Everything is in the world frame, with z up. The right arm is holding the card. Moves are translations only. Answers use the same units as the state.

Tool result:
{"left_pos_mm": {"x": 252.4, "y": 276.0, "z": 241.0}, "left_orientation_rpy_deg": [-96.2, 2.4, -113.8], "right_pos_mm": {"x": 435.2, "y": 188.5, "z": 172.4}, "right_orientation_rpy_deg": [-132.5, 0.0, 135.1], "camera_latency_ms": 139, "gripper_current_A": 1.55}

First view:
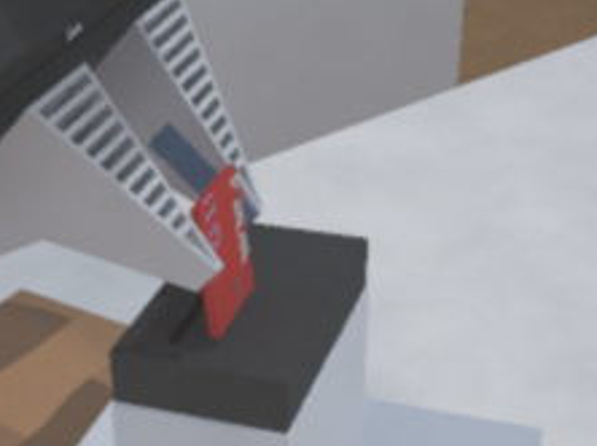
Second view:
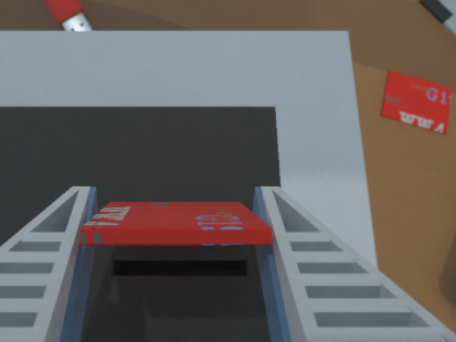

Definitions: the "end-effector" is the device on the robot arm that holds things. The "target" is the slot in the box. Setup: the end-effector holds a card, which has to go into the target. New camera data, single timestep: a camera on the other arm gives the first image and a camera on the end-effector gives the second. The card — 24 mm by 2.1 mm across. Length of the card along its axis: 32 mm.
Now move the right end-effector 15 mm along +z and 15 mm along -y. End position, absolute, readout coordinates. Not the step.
{"x": 435.2, "y": 173.5, "z": 187.4}
